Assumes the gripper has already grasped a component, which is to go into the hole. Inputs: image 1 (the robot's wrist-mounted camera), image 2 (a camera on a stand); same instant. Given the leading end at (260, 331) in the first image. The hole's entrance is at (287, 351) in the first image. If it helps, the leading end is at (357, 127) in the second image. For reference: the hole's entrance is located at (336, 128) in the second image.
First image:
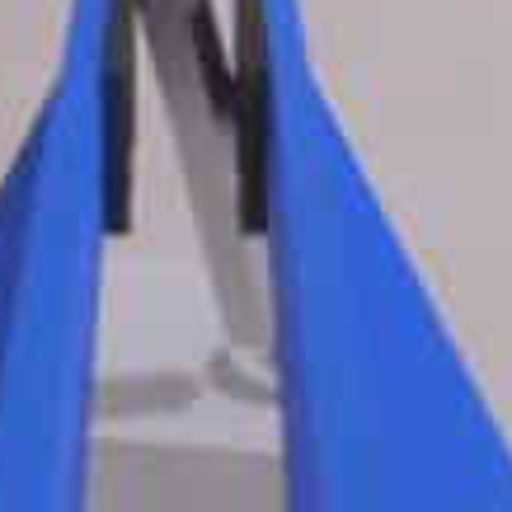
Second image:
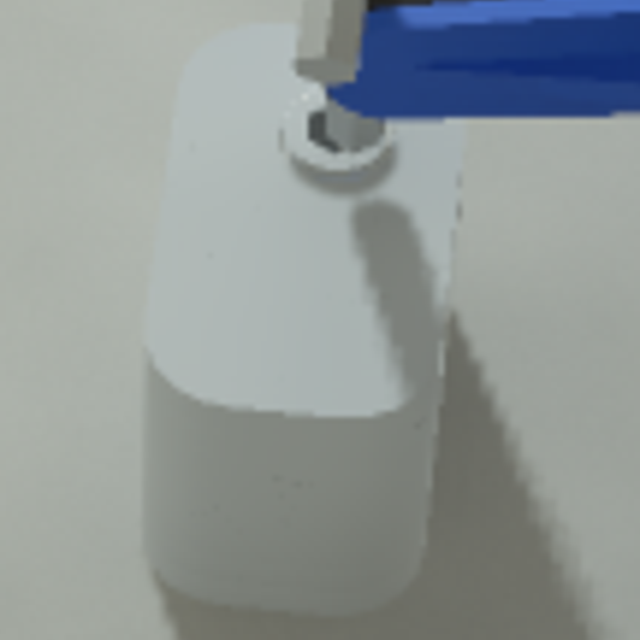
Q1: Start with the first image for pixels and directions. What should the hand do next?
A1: Tilt the component's upper end 13° right and 3° toward the camera, pivoting on its leading end. Roll it 2° counterclockwise, as seen from its upper end. Move the component 2.4 mm right and 1.8 mm away from the camera. Then guide it straight in.

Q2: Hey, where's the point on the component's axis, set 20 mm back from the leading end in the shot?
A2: (206, 128)

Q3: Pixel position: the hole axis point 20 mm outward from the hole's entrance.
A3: (292, 154)

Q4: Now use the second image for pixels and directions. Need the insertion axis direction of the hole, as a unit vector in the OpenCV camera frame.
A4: [0.01, 0.60, 0.80]

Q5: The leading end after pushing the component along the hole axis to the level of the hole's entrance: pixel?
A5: (355, 148)

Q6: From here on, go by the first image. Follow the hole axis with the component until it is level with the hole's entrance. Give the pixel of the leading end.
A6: (259, 363)

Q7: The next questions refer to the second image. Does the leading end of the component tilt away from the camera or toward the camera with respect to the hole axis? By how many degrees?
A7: 13° away
